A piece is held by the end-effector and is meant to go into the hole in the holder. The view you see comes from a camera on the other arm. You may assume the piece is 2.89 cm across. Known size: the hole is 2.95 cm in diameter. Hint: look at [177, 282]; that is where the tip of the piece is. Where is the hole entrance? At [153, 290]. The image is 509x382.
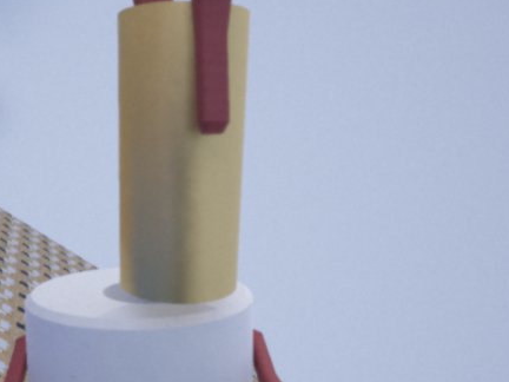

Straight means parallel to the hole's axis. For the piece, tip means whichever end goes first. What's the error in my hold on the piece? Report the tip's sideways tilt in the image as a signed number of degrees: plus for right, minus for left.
-2°

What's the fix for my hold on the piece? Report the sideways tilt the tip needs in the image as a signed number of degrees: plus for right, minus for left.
2°

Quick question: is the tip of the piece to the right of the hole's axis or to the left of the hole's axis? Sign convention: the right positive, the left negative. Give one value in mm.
6.5

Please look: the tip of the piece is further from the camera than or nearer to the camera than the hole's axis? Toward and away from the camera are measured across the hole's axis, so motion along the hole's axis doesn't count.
Nearer

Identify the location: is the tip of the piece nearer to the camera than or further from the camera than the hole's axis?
Nearer

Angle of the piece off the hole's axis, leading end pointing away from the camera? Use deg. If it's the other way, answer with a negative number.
6

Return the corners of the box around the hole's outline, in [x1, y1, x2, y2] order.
[102, 278, 204, 304]

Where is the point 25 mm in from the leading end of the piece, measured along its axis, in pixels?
[179, 181]

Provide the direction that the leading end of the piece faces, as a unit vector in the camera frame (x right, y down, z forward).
[0.00, 0.97, 0.23]

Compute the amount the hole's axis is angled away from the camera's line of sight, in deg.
76

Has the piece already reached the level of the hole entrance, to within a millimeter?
No

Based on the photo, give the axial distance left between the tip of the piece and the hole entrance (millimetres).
6.7

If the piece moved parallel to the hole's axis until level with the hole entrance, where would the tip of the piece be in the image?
[178, 308]

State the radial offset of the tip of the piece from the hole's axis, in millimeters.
20.3
